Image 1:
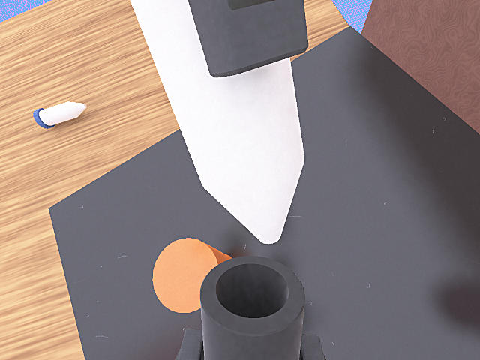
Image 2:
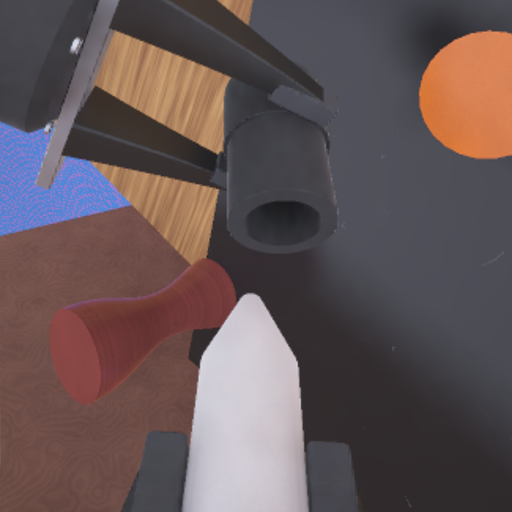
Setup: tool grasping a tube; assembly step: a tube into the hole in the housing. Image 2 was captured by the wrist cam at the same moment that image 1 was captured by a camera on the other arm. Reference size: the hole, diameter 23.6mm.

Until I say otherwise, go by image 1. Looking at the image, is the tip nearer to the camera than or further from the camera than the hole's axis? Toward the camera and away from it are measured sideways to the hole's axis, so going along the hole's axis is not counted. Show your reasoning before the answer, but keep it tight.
Image 1: tip at (269, 235), hole at (252, 286)
Image 2: tip at (250, 301), hole at (282, 224)
Let g be the gap along the axis, d the offset away from image 1's camera, and s the offset to the right in image 1
s ≈ 4.7 mm
In image 1 it looks 12.0 mm out along the axis: 0.74 g + 0.67 d - 0.03 s = 12.0
In image 2 it looks -10.1 mm across the axis (right is positive): 0.81 d - 0.58 s = -10.1
Solving: g = 24.6 mm, d = -9.1 mm
=> nearer
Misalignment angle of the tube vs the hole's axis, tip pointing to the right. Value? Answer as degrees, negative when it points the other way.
14
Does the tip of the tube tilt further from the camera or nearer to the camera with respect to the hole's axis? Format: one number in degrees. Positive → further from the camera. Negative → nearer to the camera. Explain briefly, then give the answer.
If it were straight, the tube would be seen about 59° from end-on
It's seen about 48° from end-on
Its tail end leans 59 - 48 = 11° nearer to the camera, so its tip points further from the camera
=> 11
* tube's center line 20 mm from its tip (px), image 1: (251, 166)
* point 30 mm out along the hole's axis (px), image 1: (253, 201)
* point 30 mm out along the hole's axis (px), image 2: (291, 321)
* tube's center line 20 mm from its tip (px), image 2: (249, 367)
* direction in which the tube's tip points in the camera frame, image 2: [0.07, -0.46, 0.88]
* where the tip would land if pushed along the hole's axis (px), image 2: (248, 223)
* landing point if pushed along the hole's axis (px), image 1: (266, 311)
